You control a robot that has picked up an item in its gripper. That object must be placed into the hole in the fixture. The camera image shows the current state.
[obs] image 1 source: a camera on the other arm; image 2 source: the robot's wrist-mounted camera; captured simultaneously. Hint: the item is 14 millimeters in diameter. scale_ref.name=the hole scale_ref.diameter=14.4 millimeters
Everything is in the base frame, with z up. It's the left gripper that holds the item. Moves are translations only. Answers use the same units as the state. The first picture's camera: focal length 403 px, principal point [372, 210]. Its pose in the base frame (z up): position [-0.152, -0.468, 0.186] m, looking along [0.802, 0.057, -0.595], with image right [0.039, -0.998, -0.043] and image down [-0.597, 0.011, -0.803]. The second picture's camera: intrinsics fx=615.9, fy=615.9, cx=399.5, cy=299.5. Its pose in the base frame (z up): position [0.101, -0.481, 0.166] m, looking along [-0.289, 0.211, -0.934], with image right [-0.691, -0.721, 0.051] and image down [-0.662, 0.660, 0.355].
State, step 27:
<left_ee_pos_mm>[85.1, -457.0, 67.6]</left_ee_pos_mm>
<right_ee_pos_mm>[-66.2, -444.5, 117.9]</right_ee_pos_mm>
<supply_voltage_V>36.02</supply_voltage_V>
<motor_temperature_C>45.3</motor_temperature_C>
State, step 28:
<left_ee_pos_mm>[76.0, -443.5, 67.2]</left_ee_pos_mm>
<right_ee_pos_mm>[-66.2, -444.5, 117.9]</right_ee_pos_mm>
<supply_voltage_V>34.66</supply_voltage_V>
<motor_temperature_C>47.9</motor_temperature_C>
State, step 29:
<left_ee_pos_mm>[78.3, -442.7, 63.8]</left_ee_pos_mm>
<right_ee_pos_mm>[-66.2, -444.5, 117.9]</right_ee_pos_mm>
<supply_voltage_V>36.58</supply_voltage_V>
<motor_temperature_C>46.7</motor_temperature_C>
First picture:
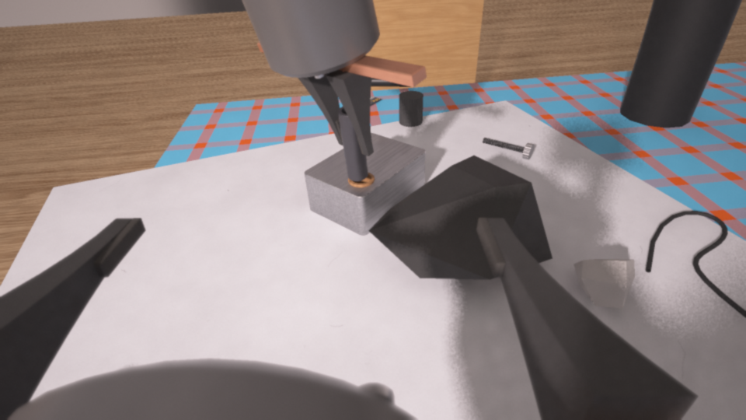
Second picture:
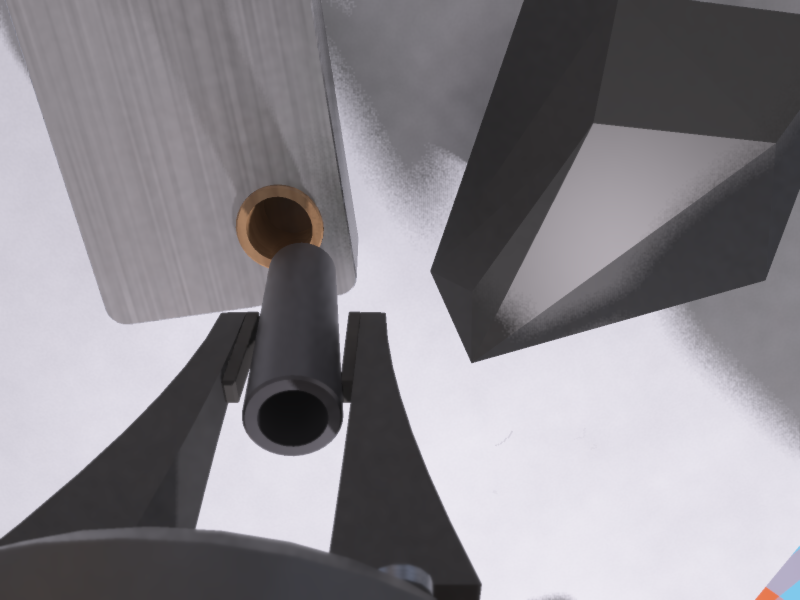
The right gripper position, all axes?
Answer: [-66.2, -444.5, 117.9]

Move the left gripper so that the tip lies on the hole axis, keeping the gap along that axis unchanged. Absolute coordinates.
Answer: [87.4, -444.0, 63.8]

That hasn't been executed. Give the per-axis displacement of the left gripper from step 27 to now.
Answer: [-6.8, 14.3, -3.8]
